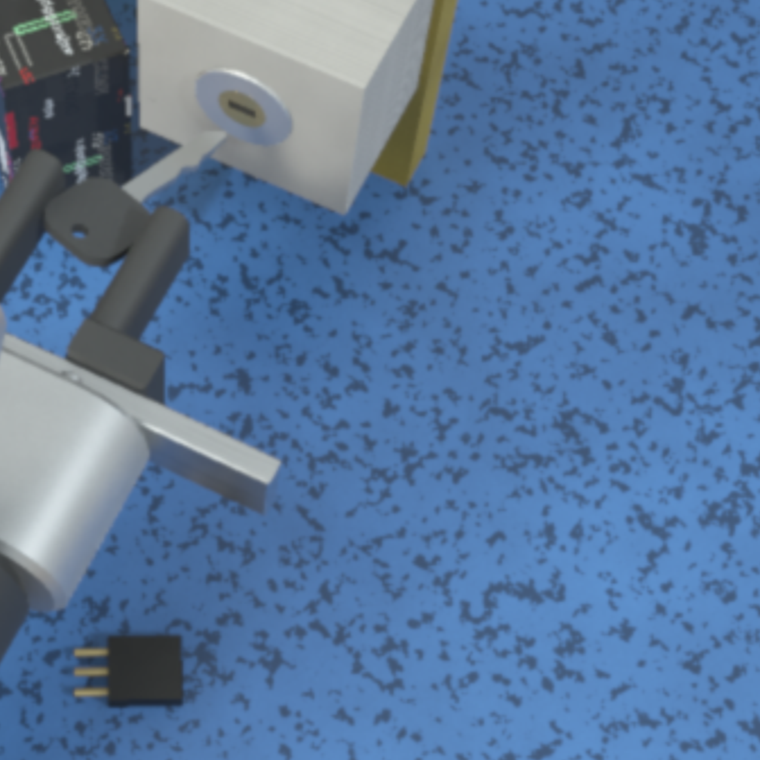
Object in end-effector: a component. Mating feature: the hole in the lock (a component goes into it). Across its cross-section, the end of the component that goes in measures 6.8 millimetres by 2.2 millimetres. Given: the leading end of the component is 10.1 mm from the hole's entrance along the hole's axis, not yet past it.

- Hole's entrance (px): (242,109)
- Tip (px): (223,136)
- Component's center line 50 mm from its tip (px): (75,237)
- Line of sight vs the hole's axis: 58°
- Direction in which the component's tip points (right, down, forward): [0.66, -0.52, 0.55]
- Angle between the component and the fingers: 22°
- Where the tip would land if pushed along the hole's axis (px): (242,105)

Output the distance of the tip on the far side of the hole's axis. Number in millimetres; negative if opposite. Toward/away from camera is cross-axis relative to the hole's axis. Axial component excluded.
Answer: -1.3

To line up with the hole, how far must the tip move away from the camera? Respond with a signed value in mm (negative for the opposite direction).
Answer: 1.3

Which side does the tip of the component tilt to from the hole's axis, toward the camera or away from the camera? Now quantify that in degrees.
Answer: Away, 8°

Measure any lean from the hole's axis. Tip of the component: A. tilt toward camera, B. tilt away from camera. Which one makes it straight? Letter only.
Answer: A

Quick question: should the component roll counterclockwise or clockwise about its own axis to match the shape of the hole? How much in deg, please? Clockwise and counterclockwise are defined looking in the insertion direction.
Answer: Unclear from this view: somewhere between 10° clockwise and 25° counterclockwise. A closer look or another angle would help.

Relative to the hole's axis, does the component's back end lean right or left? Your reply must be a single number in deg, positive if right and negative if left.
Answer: -19

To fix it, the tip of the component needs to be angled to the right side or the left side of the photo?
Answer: It needs to be angled to the left side.
